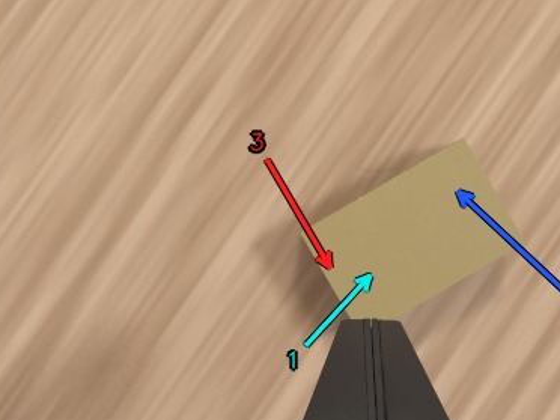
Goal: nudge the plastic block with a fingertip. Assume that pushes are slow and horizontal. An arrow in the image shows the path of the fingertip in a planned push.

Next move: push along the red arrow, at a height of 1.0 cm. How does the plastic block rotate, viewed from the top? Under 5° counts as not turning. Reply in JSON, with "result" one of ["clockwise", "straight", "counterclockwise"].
{"result": "counterclockwise"}
